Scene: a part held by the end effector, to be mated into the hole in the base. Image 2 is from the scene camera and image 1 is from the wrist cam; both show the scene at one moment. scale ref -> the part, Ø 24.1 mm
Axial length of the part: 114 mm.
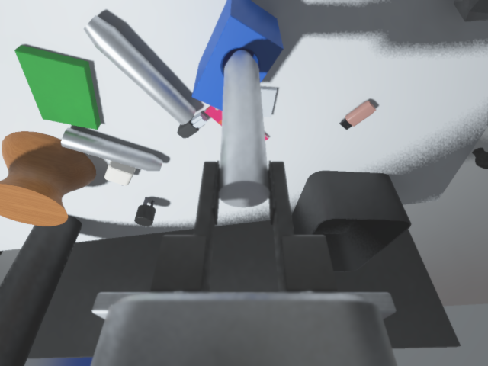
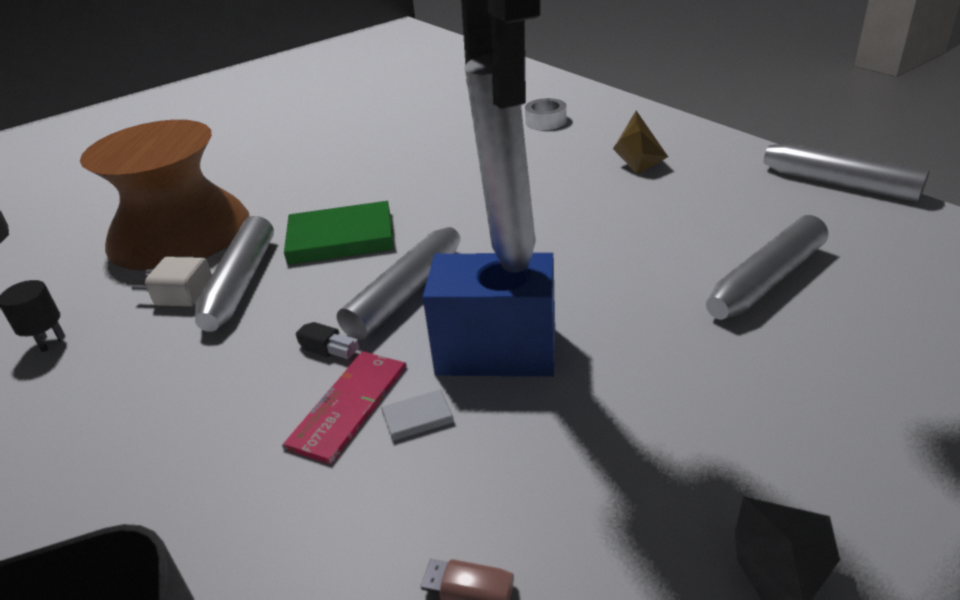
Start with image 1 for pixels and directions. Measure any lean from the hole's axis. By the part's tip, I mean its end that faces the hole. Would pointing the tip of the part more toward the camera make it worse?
Yes
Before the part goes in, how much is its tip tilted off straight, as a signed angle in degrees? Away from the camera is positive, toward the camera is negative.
-4°
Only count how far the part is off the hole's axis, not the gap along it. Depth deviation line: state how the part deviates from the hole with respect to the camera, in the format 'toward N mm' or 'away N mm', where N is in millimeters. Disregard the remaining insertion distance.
toward 7.8 mm
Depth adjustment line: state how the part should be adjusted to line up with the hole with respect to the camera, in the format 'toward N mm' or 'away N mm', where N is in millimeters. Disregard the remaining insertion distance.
away 7.8 mm
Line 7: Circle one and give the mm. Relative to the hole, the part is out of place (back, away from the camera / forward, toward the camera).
Forward, toward the camera, 7.8 mm
